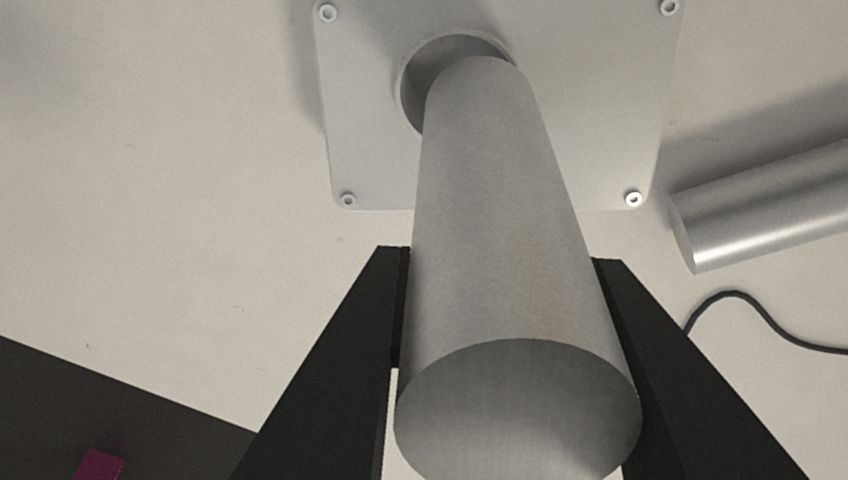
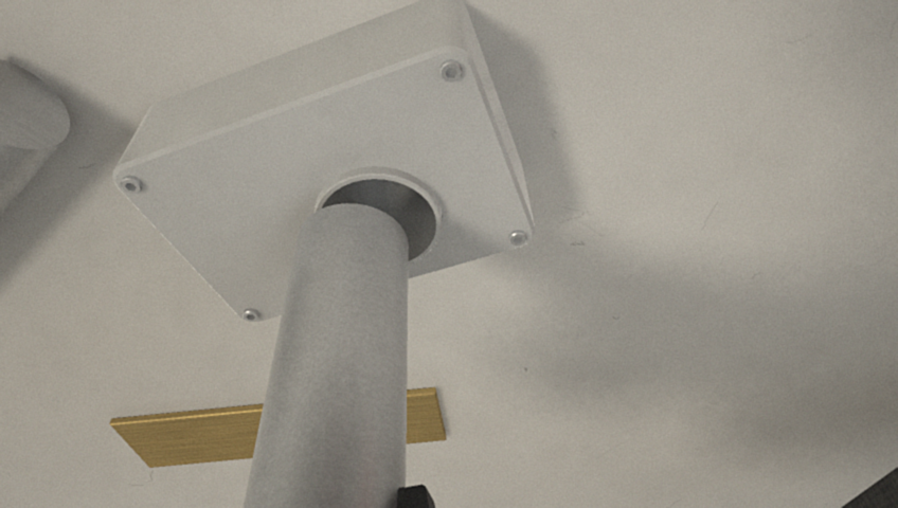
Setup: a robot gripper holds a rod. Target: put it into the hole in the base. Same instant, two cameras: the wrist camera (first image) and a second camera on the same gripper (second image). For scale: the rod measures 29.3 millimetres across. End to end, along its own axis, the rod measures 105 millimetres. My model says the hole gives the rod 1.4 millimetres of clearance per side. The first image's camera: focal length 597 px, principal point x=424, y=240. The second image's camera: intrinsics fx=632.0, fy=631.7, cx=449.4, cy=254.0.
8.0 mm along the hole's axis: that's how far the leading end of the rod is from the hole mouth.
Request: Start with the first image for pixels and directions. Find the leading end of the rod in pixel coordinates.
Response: x=480, y=111

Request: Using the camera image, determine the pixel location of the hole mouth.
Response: x=457, y=93

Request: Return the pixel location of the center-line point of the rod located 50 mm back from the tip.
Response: x=490, y=203

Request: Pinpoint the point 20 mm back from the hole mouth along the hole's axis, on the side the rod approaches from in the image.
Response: x=458, y=120

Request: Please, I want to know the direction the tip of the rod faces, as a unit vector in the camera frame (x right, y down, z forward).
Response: [0.04, -0.54, 0.84]

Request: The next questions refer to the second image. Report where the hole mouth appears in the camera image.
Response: x=378, y=225

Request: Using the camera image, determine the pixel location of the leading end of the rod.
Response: x=353, y=246

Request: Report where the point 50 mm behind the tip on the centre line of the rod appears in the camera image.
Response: x=336, y=411

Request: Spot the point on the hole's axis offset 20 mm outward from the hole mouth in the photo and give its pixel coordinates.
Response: x=374, y=278

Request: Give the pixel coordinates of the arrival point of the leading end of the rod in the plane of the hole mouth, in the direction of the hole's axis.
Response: x=355, y=226

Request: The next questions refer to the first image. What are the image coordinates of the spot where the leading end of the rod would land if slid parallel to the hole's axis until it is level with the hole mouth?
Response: x=478, y=100

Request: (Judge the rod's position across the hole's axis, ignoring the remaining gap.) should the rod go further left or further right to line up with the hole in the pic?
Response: further left

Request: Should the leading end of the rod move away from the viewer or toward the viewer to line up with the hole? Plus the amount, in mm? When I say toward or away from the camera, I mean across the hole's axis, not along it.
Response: toward, 2.6 mm
